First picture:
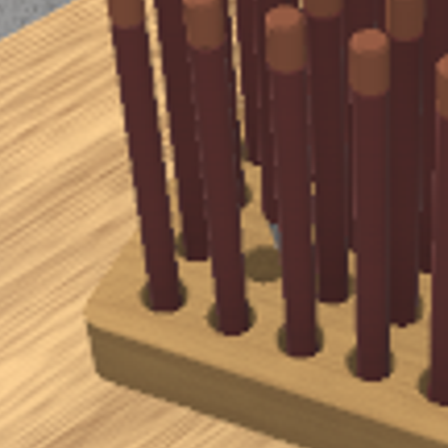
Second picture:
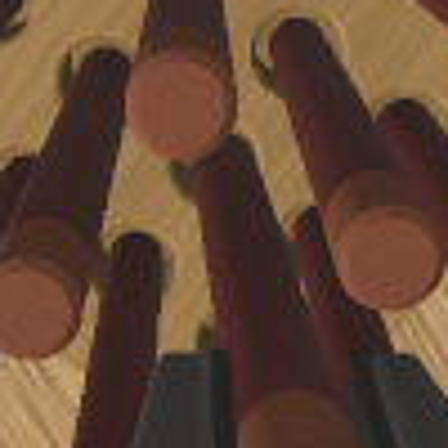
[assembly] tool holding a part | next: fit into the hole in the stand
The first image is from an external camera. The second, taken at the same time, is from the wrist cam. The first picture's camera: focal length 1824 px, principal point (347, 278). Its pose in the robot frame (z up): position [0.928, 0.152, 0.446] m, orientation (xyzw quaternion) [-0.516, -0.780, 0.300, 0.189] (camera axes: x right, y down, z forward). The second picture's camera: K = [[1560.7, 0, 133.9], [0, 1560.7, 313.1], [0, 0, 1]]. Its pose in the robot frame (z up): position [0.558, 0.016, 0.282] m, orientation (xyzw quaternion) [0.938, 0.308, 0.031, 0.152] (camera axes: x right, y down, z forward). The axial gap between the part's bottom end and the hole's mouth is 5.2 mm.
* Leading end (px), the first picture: (279, 250)
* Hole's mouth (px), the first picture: (264, 263)
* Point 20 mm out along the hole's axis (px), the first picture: (261, 219)
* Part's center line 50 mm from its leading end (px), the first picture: (276, 136)
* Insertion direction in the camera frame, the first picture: [0.01, 0.66, 0.75]
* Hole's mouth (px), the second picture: (215, 163)
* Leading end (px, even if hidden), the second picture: (217, 141)
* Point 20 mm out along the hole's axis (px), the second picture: (217, 190)
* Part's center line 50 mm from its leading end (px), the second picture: (234, 210)
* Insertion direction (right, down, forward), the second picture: [0.04, -0.30, 0.95]
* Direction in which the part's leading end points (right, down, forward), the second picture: [0.01, -0.29, 0.96]
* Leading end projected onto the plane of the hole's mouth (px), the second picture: (217, 135)
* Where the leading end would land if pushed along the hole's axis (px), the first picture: (280, 261)

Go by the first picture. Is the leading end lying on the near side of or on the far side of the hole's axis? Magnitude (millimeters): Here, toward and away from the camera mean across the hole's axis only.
0 mm

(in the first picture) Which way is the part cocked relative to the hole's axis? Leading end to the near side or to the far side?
Far side

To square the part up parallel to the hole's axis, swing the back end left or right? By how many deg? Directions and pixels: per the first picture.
Left, 1°

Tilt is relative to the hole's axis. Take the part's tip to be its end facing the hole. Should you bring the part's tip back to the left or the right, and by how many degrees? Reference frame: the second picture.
The right, 2°
